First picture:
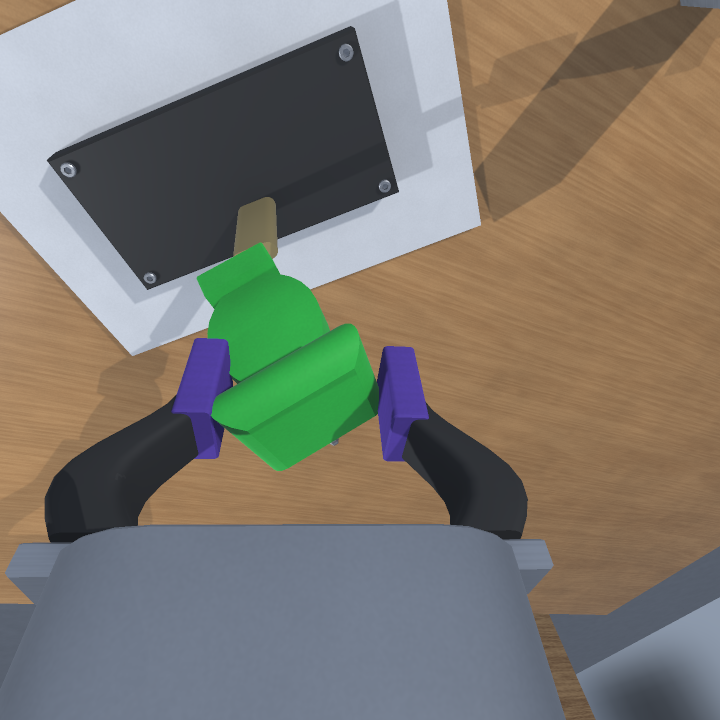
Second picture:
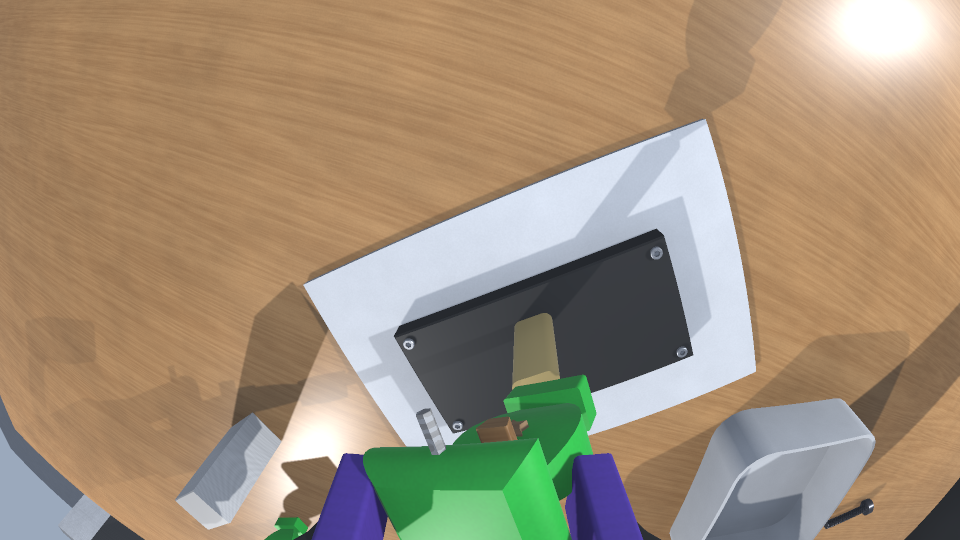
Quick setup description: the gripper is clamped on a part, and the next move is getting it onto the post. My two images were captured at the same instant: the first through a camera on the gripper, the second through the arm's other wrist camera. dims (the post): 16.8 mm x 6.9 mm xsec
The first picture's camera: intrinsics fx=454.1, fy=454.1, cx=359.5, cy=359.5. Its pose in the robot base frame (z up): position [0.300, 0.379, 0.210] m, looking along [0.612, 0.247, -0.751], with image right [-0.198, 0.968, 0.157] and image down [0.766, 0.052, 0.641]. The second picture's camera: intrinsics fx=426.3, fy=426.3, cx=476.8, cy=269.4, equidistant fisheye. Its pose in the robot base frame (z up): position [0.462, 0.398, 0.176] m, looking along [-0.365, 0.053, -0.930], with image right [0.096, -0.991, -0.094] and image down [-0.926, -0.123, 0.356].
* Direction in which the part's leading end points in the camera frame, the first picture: [-0.47, -0.70, 0.54]
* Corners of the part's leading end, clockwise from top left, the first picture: (194, 276), (261, 240), (277, 270), (216, 304)
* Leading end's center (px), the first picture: (237, 273)
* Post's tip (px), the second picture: (535, 383)
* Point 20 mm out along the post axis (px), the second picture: (537, 422)
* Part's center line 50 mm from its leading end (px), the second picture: (490, 500)

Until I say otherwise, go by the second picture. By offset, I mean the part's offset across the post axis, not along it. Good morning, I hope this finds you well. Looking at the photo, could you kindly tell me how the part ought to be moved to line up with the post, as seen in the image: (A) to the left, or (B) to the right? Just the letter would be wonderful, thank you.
A

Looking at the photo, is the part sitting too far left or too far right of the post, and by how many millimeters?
Too far right, 6 mm
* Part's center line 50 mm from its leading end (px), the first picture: (295, 380)
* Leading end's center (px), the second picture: (554, 401)
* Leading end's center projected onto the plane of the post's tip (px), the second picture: (553, 381)
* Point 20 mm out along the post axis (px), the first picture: (254, 284)
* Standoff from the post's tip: 11 mm
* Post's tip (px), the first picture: (255, 255)

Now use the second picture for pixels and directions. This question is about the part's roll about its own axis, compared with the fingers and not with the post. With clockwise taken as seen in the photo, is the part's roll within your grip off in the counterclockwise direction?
Yes
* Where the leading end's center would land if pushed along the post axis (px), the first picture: (239, 258)

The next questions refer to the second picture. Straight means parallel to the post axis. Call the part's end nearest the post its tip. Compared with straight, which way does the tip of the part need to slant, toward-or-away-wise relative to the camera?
Toward the camera
